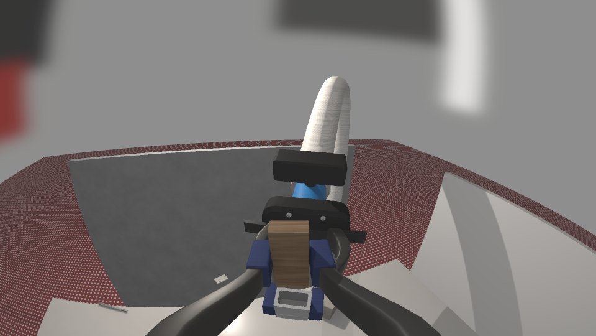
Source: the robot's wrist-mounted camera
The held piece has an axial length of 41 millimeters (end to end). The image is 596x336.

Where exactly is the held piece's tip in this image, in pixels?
(292, 282)
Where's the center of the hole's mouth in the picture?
(293, 298)
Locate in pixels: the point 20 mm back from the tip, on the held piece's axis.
(291, 258)
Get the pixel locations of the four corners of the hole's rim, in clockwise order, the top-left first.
(279, 290), (308, 293), (306, 306), (277, 303)
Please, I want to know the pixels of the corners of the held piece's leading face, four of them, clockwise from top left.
(277, 276), (308, 276), (309, 287), (276, 287)
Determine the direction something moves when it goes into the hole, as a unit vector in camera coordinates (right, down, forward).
[0.00, 0.80, 0.59]
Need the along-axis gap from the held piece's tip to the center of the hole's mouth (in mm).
27
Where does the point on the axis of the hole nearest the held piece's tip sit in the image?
(293, 282)
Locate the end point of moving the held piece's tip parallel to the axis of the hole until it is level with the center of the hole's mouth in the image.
(292, 298)
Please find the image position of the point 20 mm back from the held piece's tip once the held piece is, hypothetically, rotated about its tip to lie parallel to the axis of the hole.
(293, 264)
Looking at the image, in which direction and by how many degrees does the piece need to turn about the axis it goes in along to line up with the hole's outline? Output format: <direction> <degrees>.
clockwise 5.6
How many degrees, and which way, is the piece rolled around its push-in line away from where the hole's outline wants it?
5.6° counterclockwise.
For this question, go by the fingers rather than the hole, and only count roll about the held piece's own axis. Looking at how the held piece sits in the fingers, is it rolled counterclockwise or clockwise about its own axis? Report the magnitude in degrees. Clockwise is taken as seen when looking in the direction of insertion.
3.2 degrees clockwise
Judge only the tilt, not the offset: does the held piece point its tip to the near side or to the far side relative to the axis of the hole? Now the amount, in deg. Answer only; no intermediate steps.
10.6 degrees to the near side
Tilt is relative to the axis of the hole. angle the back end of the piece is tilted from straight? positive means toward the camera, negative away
-10.6°
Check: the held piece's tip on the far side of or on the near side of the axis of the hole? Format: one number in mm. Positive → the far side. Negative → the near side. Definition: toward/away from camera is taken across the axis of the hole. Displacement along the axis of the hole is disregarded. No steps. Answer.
0
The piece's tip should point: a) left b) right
a
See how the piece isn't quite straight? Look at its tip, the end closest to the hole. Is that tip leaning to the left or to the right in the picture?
Right
